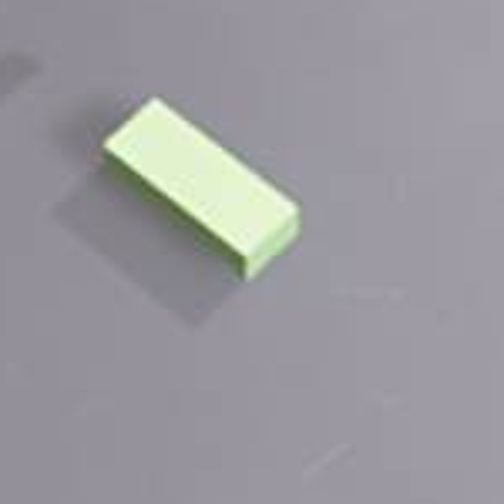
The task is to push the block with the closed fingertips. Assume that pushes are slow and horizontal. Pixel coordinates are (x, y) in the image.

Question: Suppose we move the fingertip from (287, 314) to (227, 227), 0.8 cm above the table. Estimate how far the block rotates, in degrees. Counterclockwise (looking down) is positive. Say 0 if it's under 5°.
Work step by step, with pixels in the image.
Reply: In the image, it goes mostly up.
The center of mass is at (200, 189).
The push's line passes through the center of mass.
Pushing up, through the center of mass, slides it with almost no turn.
Answer: 0
